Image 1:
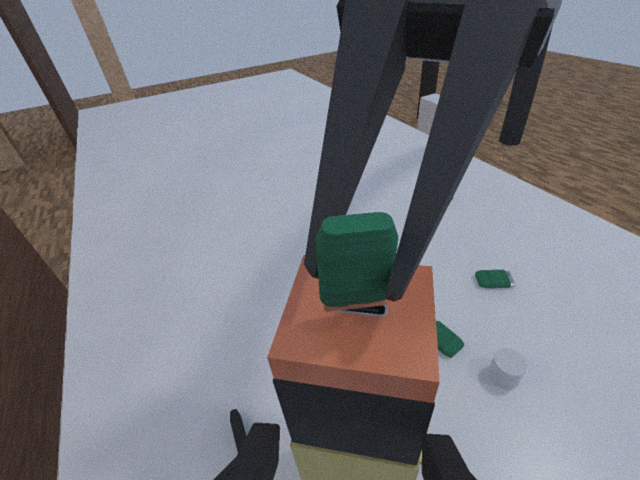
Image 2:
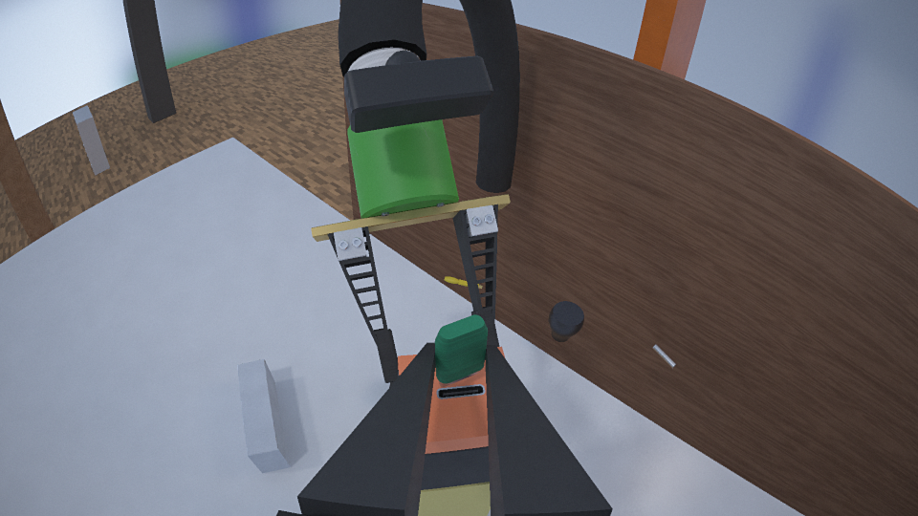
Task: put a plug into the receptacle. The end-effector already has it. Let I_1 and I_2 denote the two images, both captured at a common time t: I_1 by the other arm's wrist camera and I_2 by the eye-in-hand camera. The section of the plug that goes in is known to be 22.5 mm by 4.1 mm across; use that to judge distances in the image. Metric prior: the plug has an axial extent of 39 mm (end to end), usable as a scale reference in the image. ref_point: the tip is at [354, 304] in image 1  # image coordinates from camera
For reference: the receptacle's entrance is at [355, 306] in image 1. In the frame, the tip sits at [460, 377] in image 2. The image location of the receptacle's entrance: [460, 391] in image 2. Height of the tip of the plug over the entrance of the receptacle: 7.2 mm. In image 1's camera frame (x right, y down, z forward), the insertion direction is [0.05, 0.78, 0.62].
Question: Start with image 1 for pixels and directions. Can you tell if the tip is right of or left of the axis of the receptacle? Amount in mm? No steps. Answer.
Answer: Left, 0.4 mm
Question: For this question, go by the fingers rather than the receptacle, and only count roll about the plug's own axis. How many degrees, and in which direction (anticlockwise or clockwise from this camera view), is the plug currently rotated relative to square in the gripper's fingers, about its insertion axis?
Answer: 29°, anticlockwise
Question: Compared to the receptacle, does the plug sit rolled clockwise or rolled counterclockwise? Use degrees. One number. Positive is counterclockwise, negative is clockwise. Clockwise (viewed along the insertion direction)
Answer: +18
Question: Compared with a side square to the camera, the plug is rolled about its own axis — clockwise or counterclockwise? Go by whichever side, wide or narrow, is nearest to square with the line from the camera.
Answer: Counterclockwise
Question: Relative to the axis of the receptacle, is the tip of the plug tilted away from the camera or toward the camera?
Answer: Away
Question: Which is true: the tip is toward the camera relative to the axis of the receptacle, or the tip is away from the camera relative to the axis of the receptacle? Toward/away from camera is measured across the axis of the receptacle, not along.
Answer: Toward
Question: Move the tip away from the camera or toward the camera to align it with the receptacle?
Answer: Away
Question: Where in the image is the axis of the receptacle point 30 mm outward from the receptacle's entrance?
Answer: [354, 249]
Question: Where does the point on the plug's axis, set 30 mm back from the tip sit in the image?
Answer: [356, 245]
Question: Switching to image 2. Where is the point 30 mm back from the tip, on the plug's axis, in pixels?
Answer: [461, 340]
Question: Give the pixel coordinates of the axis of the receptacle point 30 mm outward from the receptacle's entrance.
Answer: [465, 358]
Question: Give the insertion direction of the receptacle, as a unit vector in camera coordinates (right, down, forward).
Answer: [-0.07, 0.74, 0.67]
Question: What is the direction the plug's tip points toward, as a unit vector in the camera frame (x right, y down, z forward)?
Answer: [-0.02, 0.76, 0.65]
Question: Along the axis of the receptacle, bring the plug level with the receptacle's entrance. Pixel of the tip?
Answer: [459, 384]
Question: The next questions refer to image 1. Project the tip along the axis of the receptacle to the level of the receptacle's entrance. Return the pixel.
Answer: [354, 316]
